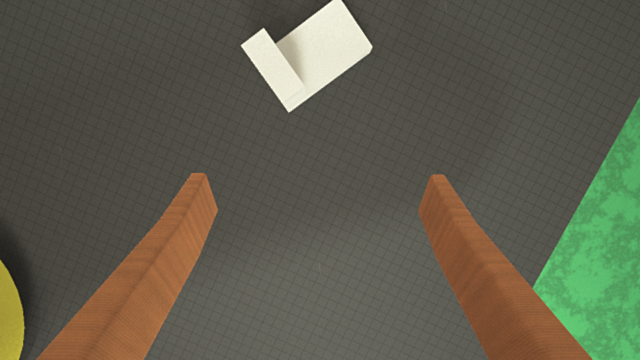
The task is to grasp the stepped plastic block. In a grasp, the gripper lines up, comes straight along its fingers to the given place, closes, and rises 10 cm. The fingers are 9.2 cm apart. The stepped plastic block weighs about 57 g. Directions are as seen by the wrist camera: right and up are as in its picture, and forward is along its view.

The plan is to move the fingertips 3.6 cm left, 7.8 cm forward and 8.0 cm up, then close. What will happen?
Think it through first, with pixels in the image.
Open fingertips: (205, 77) and (332, 78)
Their height above the table: 1.8 cm
Way in: clear.
The fingers overlap it by 3.0 cm from their tips.
Width at the pads: 3.0 cm
Once gripped, the pads press on it head-on.
Weight: about 57 g
Center of mass: (300, 62)
The pads can hold that.
Answer: It's held firmly, and lifts cleanly.
